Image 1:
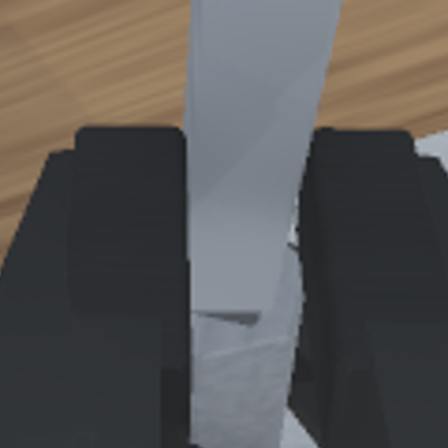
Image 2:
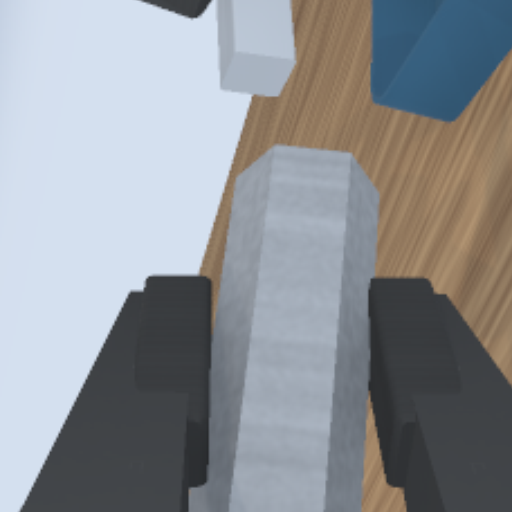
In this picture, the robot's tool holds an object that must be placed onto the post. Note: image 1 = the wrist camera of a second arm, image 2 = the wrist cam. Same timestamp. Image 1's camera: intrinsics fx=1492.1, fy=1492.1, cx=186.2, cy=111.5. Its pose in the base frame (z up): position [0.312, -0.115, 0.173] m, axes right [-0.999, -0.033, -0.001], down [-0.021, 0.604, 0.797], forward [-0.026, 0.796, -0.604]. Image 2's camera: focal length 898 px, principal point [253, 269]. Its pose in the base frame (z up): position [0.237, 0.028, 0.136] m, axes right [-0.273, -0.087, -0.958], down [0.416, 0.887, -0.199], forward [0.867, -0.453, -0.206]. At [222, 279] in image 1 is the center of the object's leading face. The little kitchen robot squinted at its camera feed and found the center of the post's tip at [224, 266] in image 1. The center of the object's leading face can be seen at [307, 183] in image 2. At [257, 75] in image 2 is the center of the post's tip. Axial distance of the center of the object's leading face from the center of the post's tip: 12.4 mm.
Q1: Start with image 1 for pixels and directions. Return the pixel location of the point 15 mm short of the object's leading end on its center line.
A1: [214, 378]

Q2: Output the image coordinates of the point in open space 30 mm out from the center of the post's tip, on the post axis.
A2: [204, 406]

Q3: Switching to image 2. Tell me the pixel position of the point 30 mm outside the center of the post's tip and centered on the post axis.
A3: [276, 357]

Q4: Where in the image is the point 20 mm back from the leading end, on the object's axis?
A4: [287, 377]

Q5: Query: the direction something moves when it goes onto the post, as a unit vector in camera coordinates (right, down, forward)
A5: [-0.05, -0.91, 0.42]

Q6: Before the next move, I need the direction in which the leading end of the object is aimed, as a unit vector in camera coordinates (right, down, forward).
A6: [0.11, -0.88, 0.47]

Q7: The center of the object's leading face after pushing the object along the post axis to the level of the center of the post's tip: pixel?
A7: [298, 77]

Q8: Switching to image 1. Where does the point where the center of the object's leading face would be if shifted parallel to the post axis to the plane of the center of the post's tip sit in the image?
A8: [232, 209]

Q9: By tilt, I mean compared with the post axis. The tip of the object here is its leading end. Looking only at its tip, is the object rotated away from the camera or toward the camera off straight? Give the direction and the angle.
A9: Away from the camera, 10°

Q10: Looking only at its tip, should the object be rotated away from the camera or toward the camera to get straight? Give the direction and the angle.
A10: Toward the camera, 10°

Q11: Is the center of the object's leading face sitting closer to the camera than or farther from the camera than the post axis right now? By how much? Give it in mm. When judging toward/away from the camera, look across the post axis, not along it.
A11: 4 mm farther

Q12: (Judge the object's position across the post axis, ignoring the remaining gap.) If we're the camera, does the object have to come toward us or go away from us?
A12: toward us

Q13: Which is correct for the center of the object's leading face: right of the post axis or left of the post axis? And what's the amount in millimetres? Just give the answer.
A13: 0 mm

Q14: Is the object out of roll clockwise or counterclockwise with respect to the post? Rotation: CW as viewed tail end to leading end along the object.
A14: Counterclockwise

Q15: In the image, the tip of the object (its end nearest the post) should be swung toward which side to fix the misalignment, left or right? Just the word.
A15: right

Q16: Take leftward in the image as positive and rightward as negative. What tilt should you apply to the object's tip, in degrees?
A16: -2°
